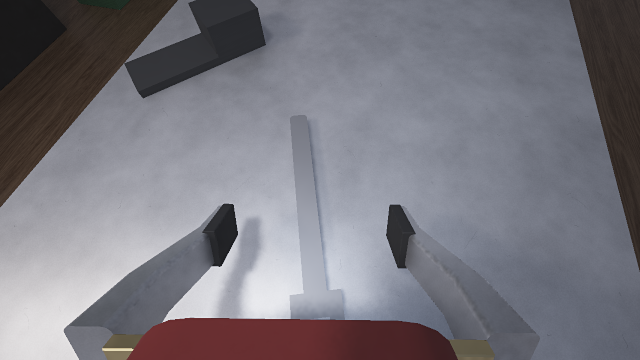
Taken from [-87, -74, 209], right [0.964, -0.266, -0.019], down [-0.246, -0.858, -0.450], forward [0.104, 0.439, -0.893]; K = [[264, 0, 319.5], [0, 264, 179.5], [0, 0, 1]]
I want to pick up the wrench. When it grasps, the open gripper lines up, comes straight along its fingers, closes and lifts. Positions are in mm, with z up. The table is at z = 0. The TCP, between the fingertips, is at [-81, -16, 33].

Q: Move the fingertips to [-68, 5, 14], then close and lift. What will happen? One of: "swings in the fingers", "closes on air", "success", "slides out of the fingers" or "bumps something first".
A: success
